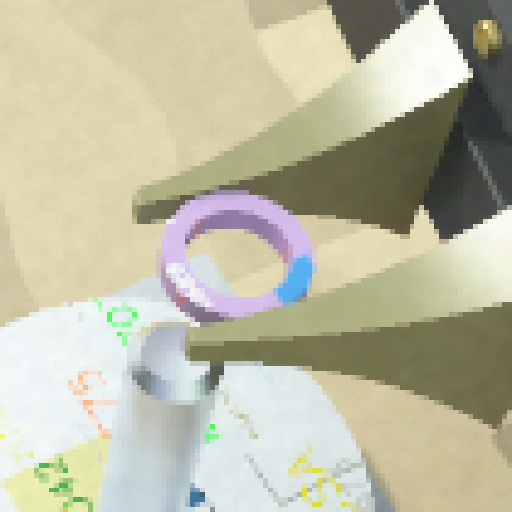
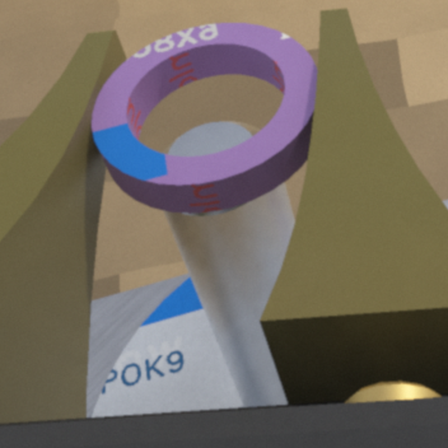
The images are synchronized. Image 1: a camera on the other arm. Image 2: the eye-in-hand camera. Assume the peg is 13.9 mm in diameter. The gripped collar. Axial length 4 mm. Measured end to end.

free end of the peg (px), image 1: (177, 353)
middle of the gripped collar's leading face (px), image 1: (233, 270)
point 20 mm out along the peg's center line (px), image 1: (196, 269)
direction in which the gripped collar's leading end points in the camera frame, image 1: [-0.11, 0.53, 0.84]
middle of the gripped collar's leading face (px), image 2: (215, 127)
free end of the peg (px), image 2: (210, 154)
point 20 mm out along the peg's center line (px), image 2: (162, 10)
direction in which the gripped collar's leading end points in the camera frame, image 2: [0.11, 0.72, 0.68]
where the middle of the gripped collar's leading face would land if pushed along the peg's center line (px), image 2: (241, 207)
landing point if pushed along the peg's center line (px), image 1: (221, 319)
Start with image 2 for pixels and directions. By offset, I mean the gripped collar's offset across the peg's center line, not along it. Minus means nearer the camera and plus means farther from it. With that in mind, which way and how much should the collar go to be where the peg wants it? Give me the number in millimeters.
+8.7 mm
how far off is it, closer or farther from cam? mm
closer, 8.7 mm
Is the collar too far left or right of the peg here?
right
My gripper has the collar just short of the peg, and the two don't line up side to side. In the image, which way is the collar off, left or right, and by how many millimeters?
Right, 1.3 mm
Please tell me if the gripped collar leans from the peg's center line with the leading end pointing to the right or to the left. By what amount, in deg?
0°
